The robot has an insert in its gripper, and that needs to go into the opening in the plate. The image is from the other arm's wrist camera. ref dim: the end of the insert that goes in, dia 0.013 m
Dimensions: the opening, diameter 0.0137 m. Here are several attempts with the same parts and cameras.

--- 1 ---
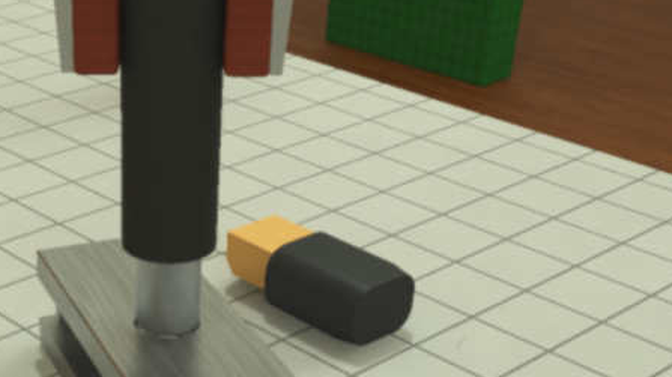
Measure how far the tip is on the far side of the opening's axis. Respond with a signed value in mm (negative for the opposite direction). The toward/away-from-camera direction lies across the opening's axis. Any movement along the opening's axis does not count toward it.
0.1

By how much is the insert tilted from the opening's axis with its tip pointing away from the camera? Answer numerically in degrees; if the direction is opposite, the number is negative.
-0.2

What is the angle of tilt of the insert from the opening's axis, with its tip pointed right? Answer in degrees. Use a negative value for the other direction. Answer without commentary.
0.1
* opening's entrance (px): (167, 322)

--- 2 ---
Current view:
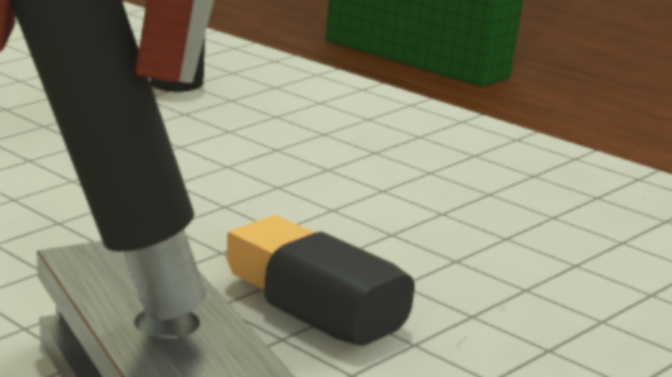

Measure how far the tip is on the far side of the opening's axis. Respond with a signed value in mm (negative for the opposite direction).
-1.2

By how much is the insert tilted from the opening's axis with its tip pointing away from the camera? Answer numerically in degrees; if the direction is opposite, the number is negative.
-1.2

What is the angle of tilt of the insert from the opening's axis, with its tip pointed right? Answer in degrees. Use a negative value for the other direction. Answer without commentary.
19.2
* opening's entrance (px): (167, 322)

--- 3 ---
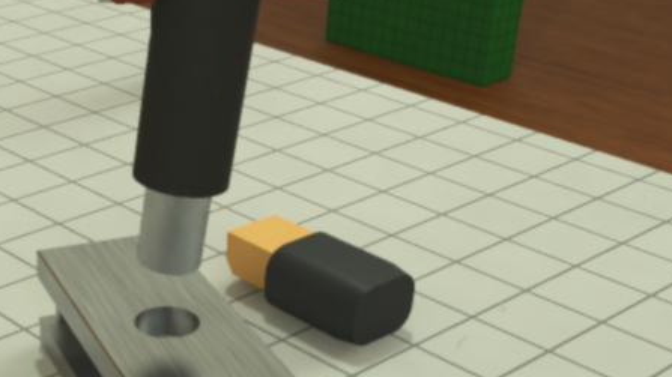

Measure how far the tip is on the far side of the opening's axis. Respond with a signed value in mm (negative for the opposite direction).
0.2

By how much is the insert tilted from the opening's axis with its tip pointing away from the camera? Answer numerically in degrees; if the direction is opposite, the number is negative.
-2.0

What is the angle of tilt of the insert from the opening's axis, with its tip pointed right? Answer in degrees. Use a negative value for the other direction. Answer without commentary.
-6.8
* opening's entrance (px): (167, 322)

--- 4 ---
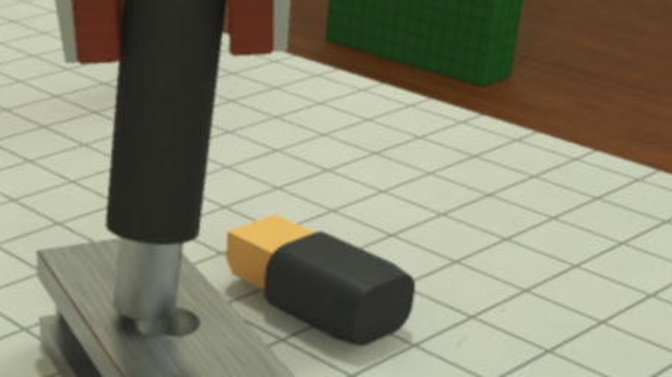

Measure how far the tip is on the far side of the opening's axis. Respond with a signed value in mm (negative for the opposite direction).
3.1

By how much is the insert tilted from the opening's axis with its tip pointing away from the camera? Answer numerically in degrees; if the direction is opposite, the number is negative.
-5.7

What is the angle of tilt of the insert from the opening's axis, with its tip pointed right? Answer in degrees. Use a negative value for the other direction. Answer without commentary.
-4.8
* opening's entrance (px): (167, 322)

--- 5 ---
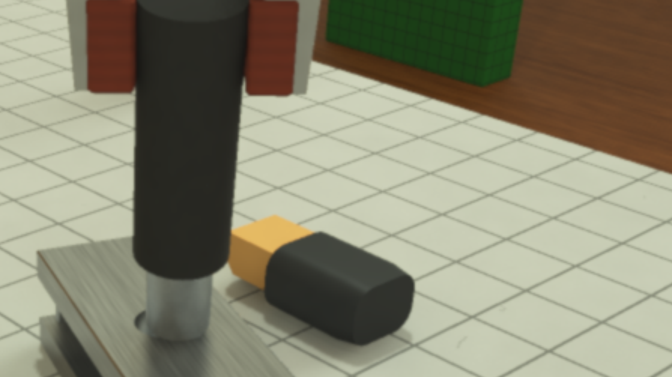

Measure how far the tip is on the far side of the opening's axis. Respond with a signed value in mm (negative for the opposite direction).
-2.3

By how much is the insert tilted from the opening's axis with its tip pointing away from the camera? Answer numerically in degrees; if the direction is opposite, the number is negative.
9.6

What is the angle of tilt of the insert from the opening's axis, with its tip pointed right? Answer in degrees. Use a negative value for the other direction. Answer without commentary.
-1.1
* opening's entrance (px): (167, 322)

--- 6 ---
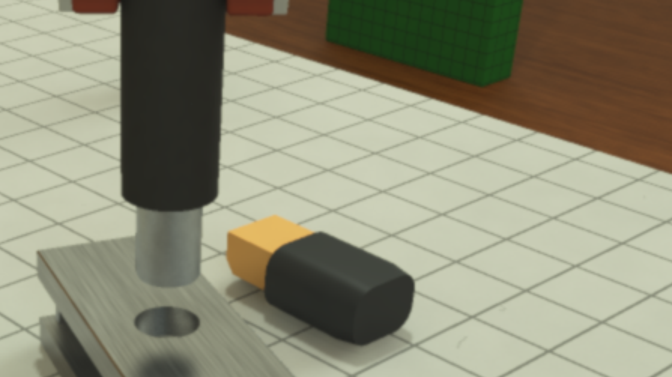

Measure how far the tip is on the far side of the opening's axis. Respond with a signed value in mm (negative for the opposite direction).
0.0

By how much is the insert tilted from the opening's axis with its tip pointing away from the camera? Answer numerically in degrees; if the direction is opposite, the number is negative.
0.0

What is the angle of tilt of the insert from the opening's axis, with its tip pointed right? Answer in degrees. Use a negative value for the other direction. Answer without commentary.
0.0
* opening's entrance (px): (167, 322)

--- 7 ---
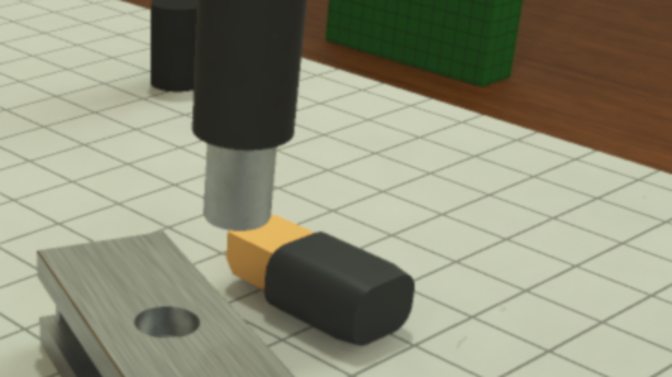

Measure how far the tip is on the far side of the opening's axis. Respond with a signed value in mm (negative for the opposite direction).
-2.7

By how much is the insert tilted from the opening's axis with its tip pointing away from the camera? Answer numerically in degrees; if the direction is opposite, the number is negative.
1.6

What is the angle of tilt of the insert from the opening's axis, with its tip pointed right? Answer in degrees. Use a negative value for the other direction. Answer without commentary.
-1.0
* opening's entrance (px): (167, 322)

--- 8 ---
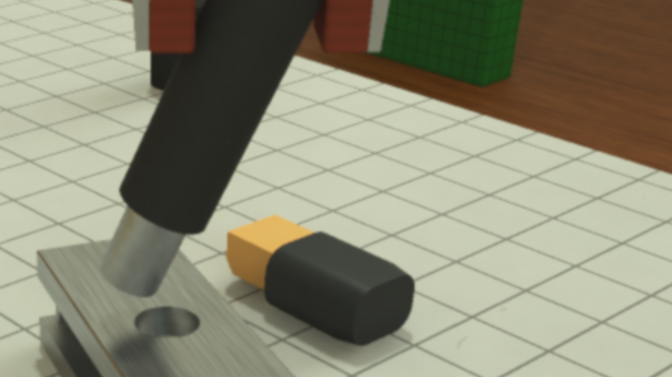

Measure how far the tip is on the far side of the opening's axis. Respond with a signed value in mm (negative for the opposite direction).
3.2

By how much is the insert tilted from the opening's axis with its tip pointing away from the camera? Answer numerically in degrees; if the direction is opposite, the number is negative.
1.7

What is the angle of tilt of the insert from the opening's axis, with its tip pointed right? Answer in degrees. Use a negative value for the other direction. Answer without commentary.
-23.3
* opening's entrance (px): (167, 322)
